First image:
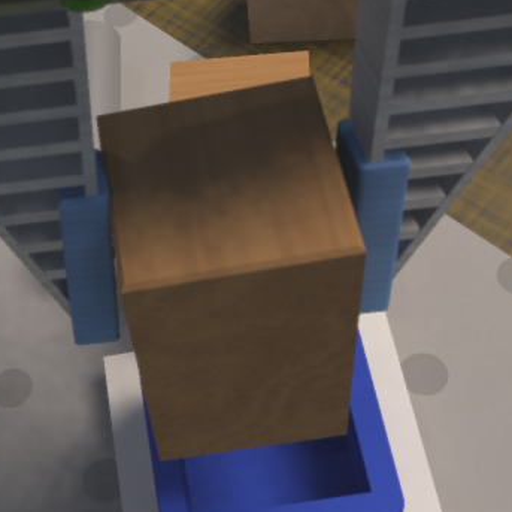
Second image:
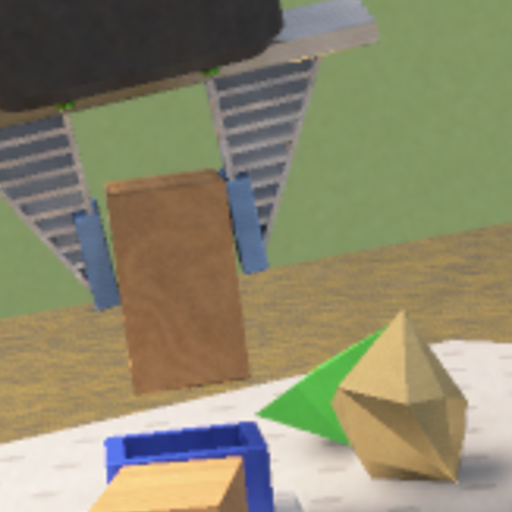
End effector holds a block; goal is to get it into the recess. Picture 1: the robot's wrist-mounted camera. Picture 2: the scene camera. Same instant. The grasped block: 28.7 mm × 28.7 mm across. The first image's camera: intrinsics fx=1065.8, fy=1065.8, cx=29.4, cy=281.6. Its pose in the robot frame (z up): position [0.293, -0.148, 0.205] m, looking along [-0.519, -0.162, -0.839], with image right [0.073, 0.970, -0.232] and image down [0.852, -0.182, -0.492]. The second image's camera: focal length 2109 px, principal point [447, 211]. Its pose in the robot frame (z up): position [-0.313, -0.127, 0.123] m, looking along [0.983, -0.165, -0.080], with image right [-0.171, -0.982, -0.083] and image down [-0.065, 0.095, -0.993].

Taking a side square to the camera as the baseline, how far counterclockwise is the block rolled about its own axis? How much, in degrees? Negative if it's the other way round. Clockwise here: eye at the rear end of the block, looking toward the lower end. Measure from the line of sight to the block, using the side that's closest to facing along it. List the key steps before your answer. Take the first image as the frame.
Across its lower end, its midline runs from [152, 382] to [321, 356]
Square to the camera, that would run from [152, 374] to [322, 364]
So it's rolled about 6° counterclockwise
Final answer: 6

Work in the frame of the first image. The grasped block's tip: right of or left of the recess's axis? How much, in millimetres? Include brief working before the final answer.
Lower end at [236, 369], recess at [261, 421]
Gap along the axis ≈ 16.8 mm
Pushed straight in, it lands at [242, 409]
Its miss has a component of 16.9 px left
Scale that way ≈ 5.82 px/mm
Offset = 16.9 / 5.82 = 2.9 mm
Final answer: 2.9 mm left

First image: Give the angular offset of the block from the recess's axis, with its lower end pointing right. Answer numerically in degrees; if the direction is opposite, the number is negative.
-2

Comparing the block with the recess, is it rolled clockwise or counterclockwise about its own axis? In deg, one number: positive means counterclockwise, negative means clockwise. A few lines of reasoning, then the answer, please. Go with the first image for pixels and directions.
Across its lower end, its midline runs from [152, 382] to [321, 356]
Matched to the recess, that would run from [152, 382] to [321, 356]
So it's rolled about 0°
Final answer: 0

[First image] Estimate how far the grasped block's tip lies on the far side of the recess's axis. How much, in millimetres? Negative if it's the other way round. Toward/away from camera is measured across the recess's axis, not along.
2.7

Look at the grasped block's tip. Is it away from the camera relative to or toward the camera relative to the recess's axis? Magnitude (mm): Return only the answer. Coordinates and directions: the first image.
2.7 mm away

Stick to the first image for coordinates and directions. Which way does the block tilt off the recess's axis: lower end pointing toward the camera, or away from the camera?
Toward

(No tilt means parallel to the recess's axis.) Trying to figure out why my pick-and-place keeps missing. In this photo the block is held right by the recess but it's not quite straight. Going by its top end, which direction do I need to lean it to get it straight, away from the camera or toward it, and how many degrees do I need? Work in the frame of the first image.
Toward the camera, 3°
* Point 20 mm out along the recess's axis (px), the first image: [255, 373]
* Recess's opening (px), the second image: [184, 441]
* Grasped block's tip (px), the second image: [189, 376]
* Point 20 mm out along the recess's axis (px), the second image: [176, 364]
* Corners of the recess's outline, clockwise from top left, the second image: [122, 438], [239, 425], [248, 445], [125, 459]
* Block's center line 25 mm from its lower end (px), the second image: [176, 280]
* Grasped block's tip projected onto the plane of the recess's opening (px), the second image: [195, 442]
